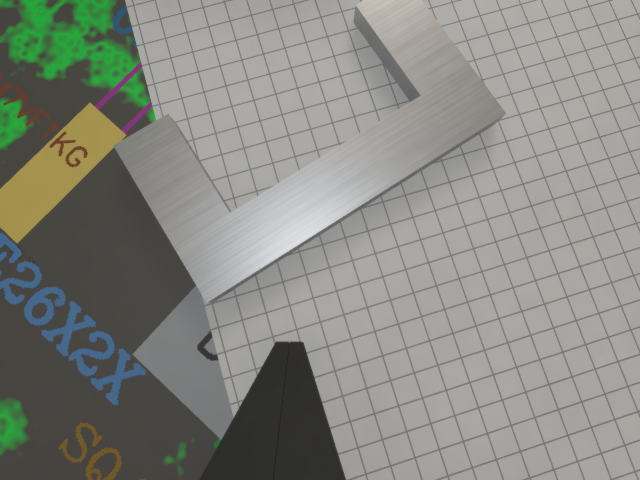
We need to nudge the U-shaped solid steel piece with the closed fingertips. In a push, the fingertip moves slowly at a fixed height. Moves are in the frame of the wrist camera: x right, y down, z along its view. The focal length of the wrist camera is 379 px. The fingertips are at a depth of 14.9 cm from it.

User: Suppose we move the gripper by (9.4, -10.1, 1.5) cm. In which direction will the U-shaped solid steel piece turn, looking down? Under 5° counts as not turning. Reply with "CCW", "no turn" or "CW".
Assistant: no turn
